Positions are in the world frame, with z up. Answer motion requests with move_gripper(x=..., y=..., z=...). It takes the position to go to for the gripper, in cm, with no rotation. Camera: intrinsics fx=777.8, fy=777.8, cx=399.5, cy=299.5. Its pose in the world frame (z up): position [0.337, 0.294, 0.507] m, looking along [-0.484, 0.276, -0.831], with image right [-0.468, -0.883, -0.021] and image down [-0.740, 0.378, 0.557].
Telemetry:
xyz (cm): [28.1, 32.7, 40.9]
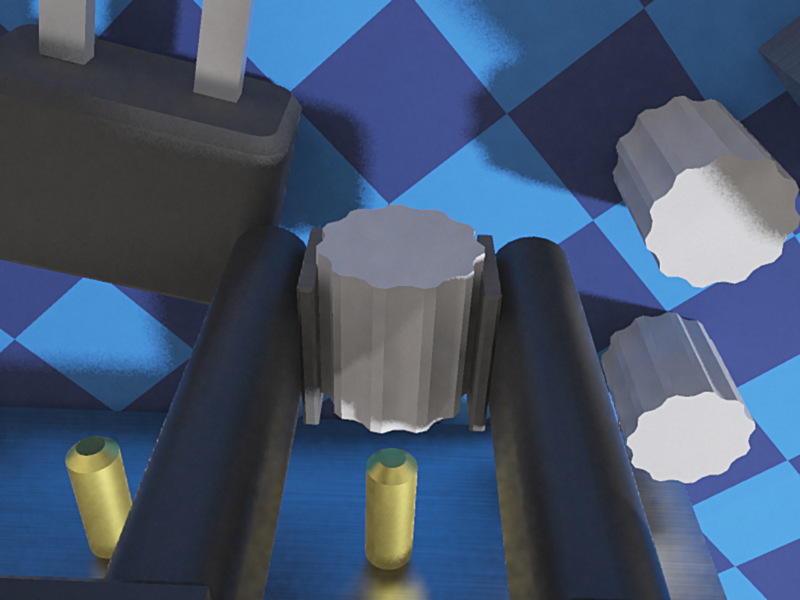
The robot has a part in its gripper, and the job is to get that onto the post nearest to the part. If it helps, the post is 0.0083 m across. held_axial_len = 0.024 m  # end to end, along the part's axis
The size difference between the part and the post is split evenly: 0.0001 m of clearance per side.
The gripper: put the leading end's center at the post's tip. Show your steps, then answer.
Now at [28.1, 32.7, 40.9]
Move by [-1.4, 0.8, 0.0]
x: 28.1 - 1.4 = 26.7
y: 32.7 + 0.8 = 33.5
z: 40.9 + 0.0 = 40.9
Final answer: move_gripper(x=26.7, y=33.5, z=40.9)
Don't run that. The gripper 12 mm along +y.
move_gripper(x=28.1, y=33.9, z=40.9)
